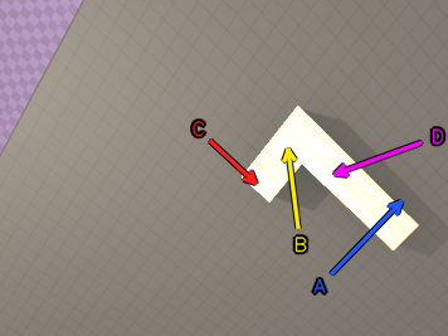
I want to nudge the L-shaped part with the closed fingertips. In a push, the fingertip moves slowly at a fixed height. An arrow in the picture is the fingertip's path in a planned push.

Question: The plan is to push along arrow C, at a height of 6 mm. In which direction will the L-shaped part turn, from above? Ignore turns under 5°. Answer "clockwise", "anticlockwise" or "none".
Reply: anticlockwise
